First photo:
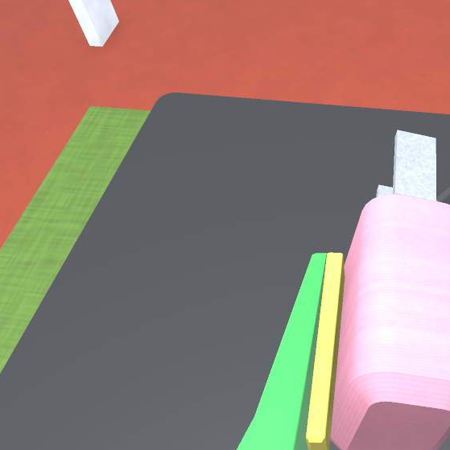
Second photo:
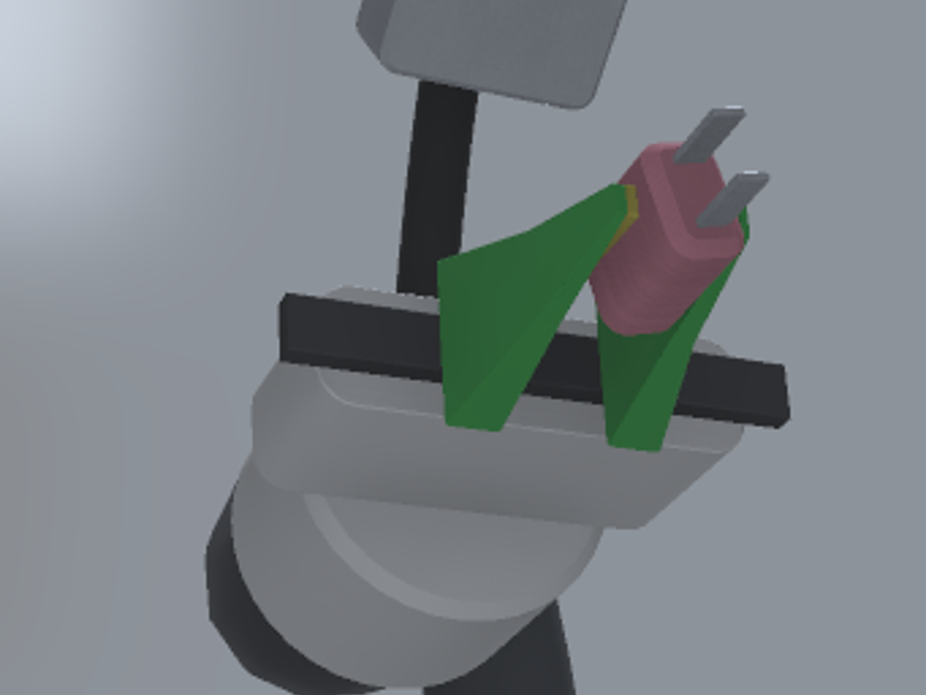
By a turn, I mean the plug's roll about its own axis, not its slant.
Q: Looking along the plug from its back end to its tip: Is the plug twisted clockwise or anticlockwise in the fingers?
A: Clockwise

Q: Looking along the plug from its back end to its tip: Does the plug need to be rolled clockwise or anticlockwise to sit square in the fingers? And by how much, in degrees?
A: Anticlockwise, 14 degrees

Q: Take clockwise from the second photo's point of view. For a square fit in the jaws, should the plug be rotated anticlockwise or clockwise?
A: Clockwise

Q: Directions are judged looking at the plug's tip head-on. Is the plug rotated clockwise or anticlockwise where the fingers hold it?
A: Anticlockwise
